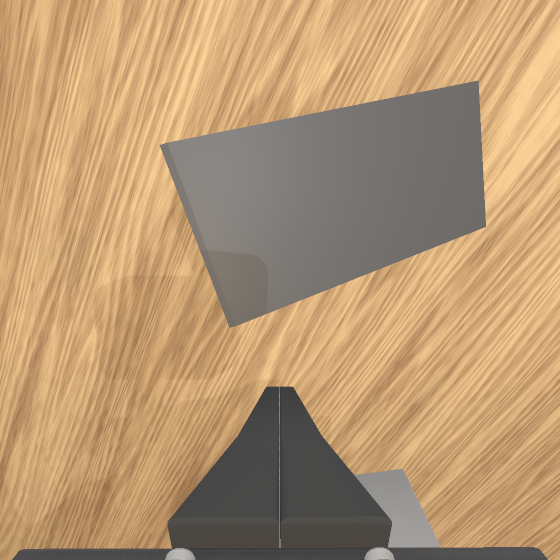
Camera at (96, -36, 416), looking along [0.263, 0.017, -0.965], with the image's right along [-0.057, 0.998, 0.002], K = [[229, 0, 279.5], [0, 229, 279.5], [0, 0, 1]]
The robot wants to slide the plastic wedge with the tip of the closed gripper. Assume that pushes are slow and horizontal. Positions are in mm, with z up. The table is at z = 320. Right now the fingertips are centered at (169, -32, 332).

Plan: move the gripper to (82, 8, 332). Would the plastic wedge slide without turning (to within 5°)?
No.

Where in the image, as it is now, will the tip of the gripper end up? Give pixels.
(411, 181)

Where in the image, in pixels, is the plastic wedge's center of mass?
(316, 209)

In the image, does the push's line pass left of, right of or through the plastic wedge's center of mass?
Right of it

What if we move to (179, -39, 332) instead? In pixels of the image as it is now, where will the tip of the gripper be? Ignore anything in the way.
(262, 406)

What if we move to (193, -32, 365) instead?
(275, 525)
